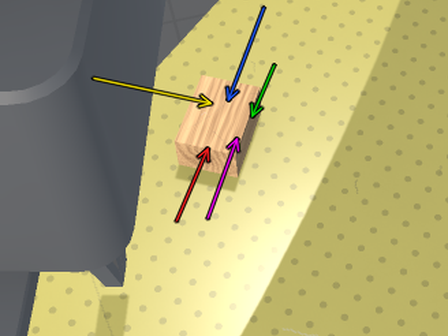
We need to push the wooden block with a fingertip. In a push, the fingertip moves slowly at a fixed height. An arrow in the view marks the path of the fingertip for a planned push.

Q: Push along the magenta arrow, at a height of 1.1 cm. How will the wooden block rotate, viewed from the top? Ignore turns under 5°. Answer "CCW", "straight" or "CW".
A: CCW
